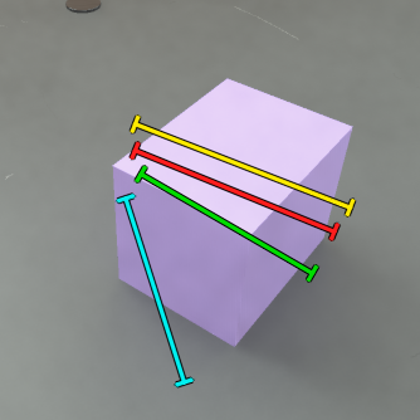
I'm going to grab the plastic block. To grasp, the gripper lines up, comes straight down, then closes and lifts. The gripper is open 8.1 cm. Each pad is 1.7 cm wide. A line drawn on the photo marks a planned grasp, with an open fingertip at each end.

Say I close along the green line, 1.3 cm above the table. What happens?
It's held firmly, and lifts cleanly.
